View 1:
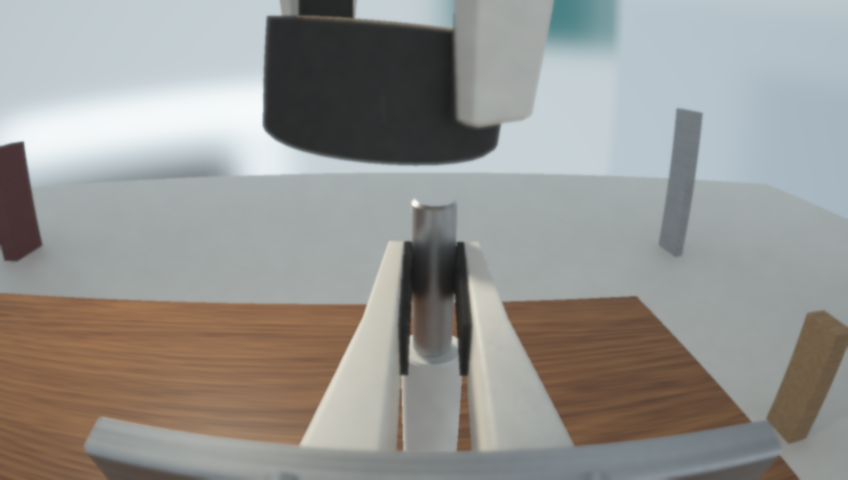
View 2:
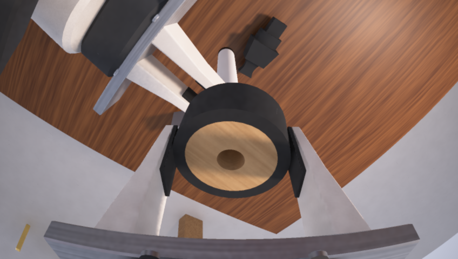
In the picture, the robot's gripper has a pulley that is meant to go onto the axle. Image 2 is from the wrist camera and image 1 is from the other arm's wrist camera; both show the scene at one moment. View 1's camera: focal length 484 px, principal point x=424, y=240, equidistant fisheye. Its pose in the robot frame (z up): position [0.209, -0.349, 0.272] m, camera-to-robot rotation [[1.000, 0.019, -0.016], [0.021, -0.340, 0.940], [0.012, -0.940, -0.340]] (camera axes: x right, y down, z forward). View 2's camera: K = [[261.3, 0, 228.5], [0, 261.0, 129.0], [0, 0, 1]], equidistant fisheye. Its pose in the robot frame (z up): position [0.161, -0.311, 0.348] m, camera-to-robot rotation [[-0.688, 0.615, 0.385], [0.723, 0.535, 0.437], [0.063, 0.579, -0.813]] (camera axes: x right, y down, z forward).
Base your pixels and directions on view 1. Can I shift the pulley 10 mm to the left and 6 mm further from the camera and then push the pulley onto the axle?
No. That move goes the wrong way. Swing the pulley's tail end 6.2 degrees to the left and 2.7 degrees further from the camera, pivoting on its leading end. Shift the pulley 10 mm to the right and 6 mm further from the camera. Then push it straight on.
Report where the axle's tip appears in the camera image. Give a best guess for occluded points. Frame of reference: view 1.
x=434, y=199
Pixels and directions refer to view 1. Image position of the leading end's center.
x=380, y=130
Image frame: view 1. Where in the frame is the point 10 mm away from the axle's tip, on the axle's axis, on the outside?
x=435, y=150
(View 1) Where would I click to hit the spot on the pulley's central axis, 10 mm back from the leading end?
x=385, y=75
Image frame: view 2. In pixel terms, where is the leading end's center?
x=234, y=128
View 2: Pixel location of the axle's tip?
x=228, y=131
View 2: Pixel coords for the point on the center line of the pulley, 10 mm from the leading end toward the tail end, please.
x=232, y=143
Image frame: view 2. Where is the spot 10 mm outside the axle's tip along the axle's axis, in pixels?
x=229, y=143
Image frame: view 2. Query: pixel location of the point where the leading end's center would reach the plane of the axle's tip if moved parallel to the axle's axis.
x=233, y=110
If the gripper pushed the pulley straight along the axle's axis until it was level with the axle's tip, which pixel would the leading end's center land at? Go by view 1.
x=382, y=209
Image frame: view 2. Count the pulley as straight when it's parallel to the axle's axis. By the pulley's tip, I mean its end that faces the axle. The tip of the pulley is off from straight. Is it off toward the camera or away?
toward
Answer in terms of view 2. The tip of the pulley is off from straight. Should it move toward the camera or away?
away
